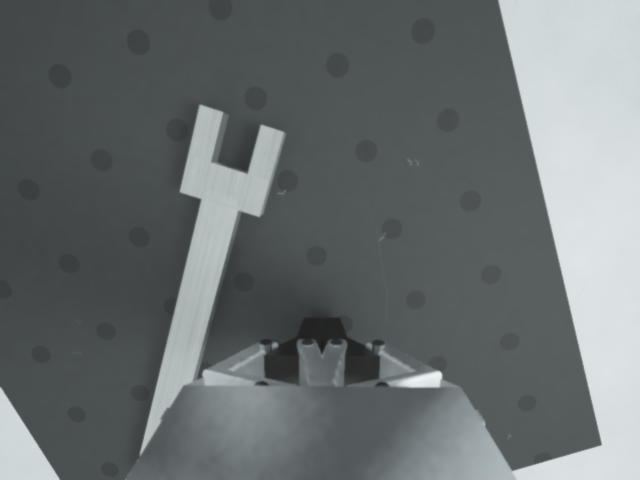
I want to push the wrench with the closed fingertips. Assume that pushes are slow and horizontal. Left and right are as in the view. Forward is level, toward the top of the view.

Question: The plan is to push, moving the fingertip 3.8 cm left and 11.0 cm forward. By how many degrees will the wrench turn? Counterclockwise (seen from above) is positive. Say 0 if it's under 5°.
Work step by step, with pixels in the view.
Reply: The push goes from [322, 338] to [221, 68].
In the view, it goes mostly up.
The center of mass is at [197, 304].
The push's line passes right of the center of mass.
Pushing up, right of the center of mass, turns it counterclockwise.
Answer: 26
